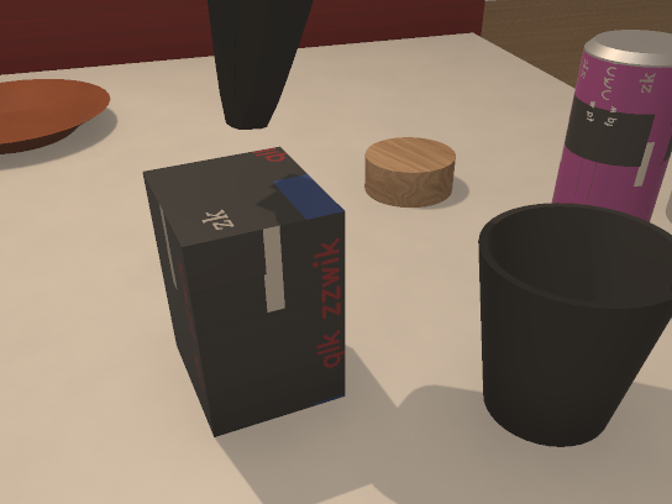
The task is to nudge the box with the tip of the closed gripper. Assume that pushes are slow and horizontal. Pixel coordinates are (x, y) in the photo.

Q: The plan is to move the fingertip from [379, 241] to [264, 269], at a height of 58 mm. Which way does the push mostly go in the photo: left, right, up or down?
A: left

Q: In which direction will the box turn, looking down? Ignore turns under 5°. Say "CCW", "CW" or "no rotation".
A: no rotation
